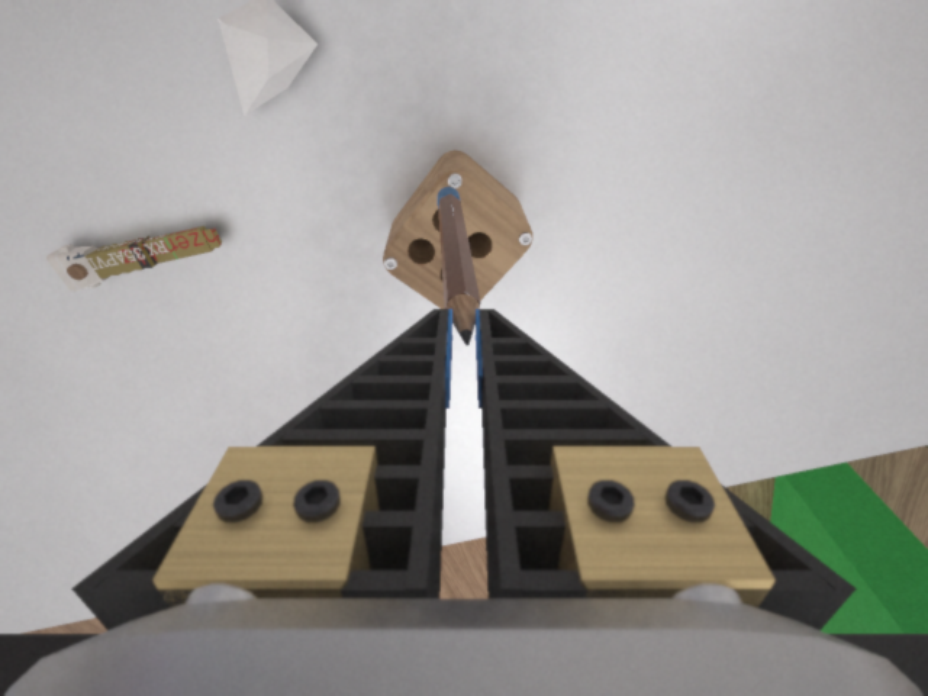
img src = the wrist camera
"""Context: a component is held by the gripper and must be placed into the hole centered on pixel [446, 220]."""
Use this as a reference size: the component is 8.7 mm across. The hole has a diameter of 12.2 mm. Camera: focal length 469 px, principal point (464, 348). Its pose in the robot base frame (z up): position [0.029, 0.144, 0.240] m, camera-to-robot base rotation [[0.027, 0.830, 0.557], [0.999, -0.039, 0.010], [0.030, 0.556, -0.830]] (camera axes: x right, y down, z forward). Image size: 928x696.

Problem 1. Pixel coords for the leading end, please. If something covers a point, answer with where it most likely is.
(448, 197)
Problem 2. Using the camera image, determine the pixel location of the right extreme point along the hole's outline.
(460, 220)
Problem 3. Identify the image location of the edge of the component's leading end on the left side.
(439, 197)
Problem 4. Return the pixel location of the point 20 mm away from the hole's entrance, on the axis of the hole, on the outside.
(446, 237)
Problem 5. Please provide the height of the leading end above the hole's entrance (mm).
15.8 mm
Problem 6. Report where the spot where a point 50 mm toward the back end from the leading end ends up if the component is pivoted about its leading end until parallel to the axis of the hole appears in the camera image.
(448, 246)
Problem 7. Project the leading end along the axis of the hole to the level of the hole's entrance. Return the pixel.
(448, 186)
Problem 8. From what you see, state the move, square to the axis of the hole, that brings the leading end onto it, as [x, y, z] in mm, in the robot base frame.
[14.4, -1.4, 0.0]
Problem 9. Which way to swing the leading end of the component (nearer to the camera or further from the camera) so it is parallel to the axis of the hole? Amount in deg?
0°
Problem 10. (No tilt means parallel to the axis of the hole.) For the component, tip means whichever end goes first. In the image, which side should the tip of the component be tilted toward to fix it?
Right
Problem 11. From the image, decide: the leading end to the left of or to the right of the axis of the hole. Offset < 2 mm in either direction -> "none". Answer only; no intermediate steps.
none
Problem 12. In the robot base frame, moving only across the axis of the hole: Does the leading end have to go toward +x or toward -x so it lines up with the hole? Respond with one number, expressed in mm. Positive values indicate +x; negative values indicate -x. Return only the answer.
14.4
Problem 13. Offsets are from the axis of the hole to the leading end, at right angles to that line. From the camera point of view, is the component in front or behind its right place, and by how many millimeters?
In front, 14.4 mm
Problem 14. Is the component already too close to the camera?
Yes
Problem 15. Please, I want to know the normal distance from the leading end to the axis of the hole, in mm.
14.5 mm
